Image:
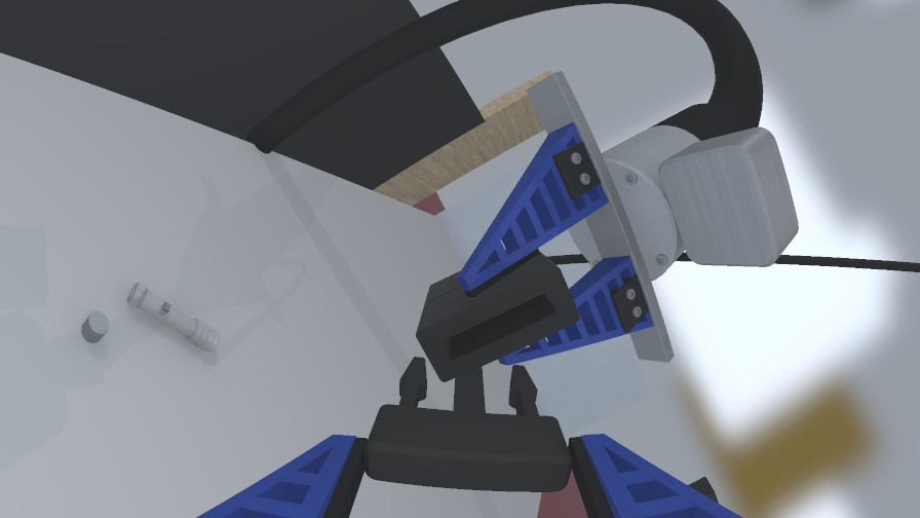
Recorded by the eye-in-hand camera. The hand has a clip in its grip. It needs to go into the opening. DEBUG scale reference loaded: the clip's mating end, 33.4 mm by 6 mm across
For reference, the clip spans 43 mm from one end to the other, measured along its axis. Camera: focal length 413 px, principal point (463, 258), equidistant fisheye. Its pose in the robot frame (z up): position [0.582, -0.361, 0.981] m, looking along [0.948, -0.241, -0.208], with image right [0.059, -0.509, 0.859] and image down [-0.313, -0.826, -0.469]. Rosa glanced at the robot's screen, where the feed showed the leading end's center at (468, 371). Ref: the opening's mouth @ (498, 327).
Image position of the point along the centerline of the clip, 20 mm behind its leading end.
(468, 410)
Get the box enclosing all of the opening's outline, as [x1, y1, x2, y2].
[439, 291, 557, 361]
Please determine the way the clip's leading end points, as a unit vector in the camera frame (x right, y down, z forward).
[0.01, -0.18, 0.98]
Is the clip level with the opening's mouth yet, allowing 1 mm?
No
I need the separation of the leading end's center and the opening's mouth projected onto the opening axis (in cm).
1.0
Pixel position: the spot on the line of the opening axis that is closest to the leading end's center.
(502, 340)
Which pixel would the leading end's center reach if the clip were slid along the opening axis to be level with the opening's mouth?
(467, 356)
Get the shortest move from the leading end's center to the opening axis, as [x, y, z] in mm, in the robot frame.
[1.9, 3.2, 12.1]
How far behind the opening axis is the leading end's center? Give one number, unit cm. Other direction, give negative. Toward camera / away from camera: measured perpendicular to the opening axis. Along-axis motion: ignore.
0.8
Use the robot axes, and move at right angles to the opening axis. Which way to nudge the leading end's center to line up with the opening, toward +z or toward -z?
+z
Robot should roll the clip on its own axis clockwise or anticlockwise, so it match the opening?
anticlockwise
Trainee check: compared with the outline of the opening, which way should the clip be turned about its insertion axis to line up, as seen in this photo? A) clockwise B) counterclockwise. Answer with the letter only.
B
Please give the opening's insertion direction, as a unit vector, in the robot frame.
[0.99, -0.09, -0.13]
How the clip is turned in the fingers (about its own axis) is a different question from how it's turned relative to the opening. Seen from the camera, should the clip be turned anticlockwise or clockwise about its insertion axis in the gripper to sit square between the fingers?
Anticlockwise
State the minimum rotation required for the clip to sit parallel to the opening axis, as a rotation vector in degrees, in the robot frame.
[0, 1, 1]
